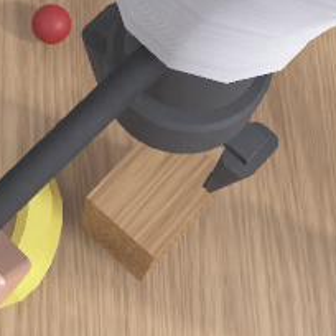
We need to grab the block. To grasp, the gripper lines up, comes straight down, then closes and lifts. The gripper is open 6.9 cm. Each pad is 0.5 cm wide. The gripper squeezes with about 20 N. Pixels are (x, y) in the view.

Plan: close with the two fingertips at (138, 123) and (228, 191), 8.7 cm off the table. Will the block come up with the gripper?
No.
